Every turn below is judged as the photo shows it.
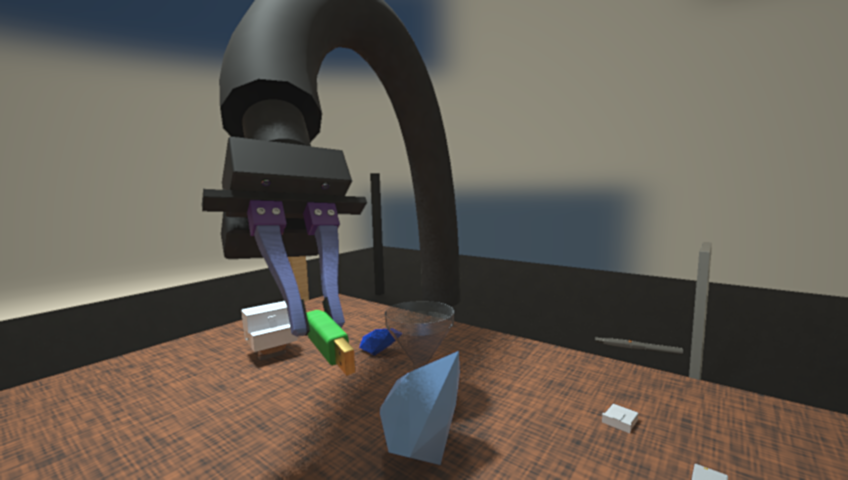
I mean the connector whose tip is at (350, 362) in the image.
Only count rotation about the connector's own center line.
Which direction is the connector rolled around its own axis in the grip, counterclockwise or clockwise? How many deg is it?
counterclockwise, 8°
